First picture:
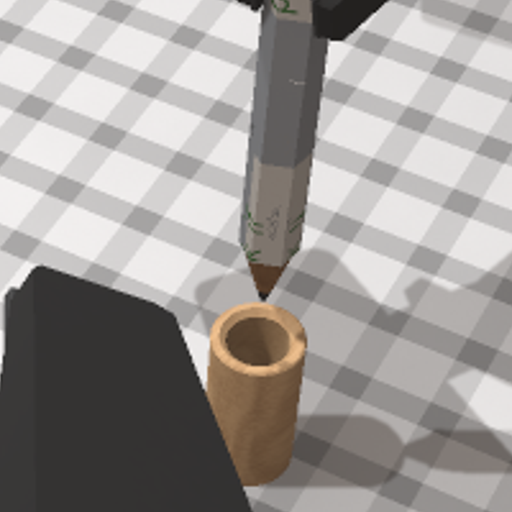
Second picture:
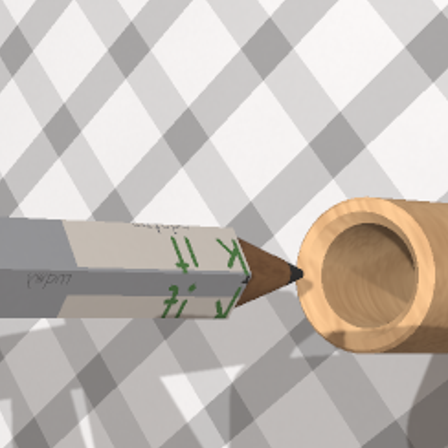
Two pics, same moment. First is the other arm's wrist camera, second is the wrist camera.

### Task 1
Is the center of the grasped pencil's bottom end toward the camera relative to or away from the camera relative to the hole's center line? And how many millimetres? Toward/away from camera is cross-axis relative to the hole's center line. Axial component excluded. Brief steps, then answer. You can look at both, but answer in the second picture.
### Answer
The second picture: leading end at (299, 273), hole at (359, 275)
The first picture: leading end at (263, 299), hole at (258, 337)
Let g be the gap along the axis, d the offset away from the second picture's camera, and s the offset downward in the second picture
s ≈ 0.0 mm
In the second picture it looks 5.5 mm out along the axis: 0.58 g + 0.81 d = 5.5
In the first picture it looks 6.2 mm out along the axis: 0.65 g - 0.66 d + 0.36 s = 6.2
Solving: g = 9.5 mm, d = 0.0 mm
So: 0.0 mm

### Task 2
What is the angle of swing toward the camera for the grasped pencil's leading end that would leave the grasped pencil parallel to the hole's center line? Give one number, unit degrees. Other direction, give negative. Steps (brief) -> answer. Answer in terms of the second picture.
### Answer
If it were straight, the grasped pencil would be seen about 38° from end-on
It's seen about 38° from end-on
Its back end leans 38 - 38 = 0°
So: 0
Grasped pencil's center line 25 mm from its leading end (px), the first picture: (275, 191)
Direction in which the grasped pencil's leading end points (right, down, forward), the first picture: [0.01, 0.63, 0.78]
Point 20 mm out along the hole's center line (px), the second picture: (227, 271)
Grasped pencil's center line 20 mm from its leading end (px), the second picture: (157, 270)
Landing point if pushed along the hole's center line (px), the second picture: (360, 275)
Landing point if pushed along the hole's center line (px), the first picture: (258, 336)
